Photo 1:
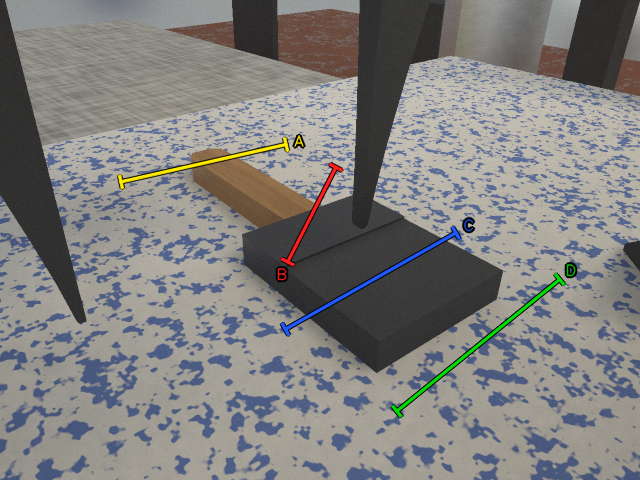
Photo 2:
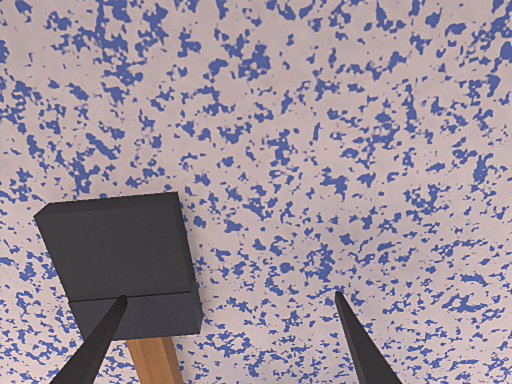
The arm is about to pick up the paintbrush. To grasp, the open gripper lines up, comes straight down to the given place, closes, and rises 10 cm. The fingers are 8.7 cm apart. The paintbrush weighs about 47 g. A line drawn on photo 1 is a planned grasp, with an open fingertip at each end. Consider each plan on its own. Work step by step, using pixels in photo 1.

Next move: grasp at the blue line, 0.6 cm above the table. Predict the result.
Open fingertips: (285, 329) and (455, 232)
Way in: clear.
The fingers overlap it by 0.6 cm from their tips.
Width at the pads: 5.7 cm
Once gripped, the pads press on it head-on.
Weight: about 47 g
Center of mass: (320, 237), 3.2 cm horizontally from the middle of where it's gripped
The pads can hold that.
Answer: It's held firmly, and lifts cleanly.

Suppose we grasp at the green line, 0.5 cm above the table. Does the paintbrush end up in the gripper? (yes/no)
Open fingertips: (396, 411) and (559, 279)
Way in: clear.
Between the pads: nothing. They close 0.9 cm to the side of it.
Answer: no

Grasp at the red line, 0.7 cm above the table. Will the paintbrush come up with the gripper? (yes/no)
Open fingertips: (287, 261) and (335, 167)
Way in: a finger hits the paintbrush at (293, 247).
Answer: no
